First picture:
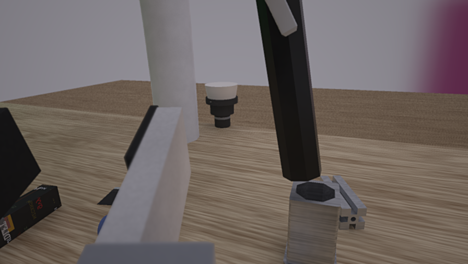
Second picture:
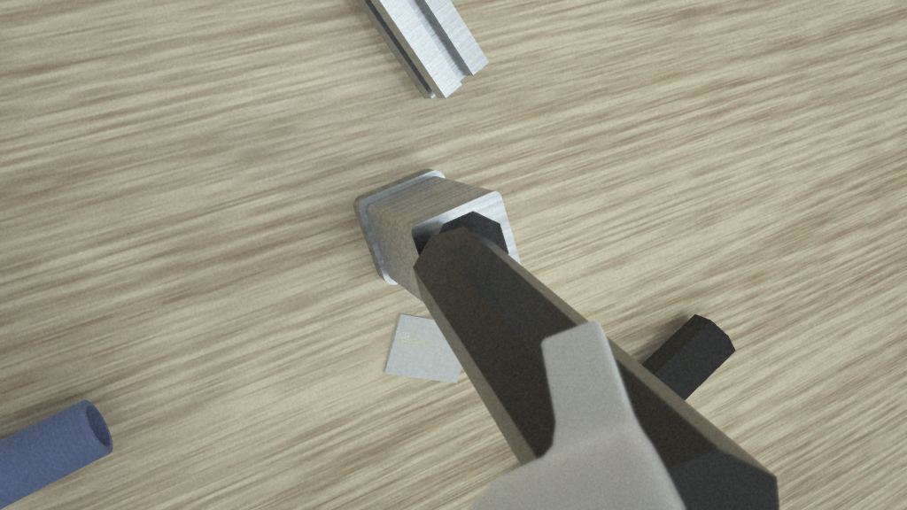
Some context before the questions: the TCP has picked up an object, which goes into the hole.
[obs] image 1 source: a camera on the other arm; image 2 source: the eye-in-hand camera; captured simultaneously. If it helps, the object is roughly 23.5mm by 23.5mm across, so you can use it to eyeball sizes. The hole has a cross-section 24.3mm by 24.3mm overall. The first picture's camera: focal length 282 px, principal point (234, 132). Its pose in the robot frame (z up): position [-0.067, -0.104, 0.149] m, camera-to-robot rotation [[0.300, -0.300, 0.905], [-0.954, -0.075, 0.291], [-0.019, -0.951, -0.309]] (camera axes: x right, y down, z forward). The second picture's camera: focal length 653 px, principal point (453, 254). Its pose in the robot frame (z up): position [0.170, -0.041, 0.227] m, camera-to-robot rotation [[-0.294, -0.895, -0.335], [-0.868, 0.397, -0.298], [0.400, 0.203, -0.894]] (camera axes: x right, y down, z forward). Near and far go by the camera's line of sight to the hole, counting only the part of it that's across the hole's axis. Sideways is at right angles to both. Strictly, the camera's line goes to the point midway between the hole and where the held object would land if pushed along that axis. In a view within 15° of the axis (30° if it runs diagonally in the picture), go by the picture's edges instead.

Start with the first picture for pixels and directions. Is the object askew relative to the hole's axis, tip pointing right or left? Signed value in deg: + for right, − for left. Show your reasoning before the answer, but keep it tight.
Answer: Tip at (302, 173)
50 mm back along its center line: (292, 97)
If it were straight, that would be at (306, 97)
The difference has a component of 14.8 px left
At about 1.7 px/mm, that's 14.8 / 1.7 = 8.7 mm
Its rear end leans asin(8.7 / 50) = 10° that way, so its tip points right
Answer: 10
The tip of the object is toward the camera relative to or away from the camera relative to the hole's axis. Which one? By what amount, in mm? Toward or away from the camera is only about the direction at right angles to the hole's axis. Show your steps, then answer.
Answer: The first picture: tip at (302, 173), hole at (315, 191)
The second picture: tip at (457, 270), hole at (470, 254)
Let g be the gap along the axis, d the offset away from the first picture's camera, and s the offset to the right in the first picture
s ≈ -8.9 mm
In the first picture it looks 10.2 mm out along the axis: 0.88 g + 0.48 d + 0.01 s = 10.2
In the second picture it looks -1.2 mm out along the axis: 0.47 g - 0.66 d + 0.59 s = -1.2
Solving: g = 10.8 mm, d = 1.6 mm
Answer: away, 1.6 mm
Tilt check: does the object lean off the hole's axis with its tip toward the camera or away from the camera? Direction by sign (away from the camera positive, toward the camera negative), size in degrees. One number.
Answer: -1
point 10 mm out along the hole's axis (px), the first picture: (316, 177)
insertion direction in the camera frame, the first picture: [0.02, 0.95, 0.31]
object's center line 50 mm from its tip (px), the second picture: (517, 340)
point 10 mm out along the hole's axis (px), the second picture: (485, 261)
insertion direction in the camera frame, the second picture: [-0.40, -0.20, 0.89]
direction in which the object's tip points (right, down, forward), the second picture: [-0.24, -0.27, 0.93]
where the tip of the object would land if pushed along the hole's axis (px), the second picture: (442, 262)
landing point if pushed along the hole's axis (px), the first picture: (301, 188)
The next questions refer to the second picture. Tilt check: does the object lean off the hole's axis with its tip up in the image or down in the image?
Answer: up
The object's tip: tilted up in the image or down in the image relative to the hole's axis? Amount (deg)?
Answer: up, 7 degrees
